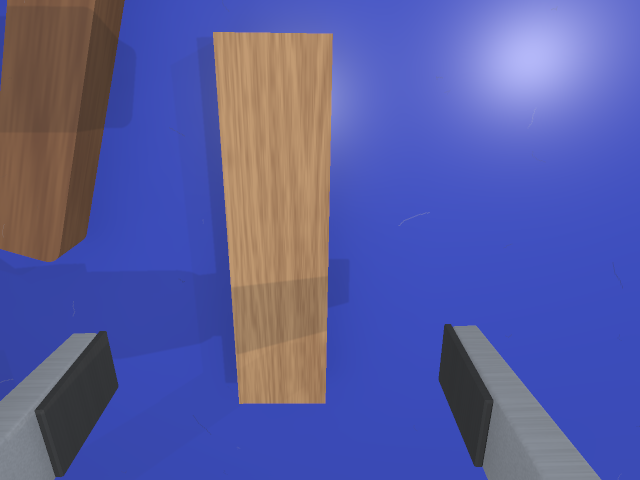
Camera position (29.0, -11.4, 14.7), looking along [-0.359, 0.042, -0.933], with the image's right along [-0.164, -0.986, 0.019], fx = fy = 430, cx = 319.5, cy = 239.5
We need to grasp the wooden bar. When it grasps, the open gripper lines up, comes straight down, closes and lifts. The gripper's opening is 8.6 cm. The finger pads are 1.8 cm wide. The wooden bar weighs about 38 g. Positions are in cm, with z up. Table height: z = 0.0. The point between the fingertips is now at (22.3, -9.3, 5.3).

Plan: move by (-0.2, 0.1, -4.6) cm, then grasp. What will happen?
It's held firmly, and lifts cleanly.

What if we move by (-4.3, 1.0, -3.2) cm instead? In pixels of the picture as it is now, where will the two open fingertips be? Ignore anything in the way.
(164, 403) and (397, 398)

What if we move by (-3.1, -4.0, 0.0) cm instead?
(287, 427) and (588, 420)

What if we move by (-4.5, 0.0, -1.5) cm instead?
(178, 442) and (436, 436)
